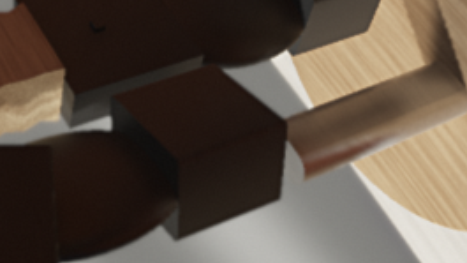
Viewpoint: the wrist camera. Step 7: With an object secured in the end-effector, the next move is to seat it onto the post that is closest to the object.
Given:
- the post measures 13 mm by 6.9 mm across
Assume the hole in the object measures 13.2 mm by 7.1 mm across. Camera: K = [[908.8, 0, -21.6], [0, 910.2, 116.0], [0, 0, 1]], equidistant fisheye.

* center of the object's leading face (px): (247, 130)
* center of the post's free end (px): (283, 153)
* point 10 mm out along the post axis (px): (238, 171)
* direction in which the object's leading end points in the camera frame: [0.93, -0.28, 0.24]
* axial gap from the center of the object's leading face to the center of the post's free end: 5.6 mm
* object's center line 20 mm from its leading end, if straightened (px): (149, 165)
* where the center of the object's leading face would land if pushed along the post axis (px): (272, 121)

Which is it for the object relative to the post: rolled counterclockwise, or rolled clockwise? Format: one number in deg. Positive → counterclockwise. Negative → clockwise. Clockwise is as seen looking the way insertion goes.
19

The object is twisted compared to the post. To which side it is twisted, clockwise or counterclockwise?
Counterclockwise

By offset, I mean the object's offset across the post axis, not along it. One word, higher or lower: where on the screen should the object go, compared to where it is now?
lower

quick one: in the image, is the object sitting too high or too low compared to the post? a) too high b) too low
a
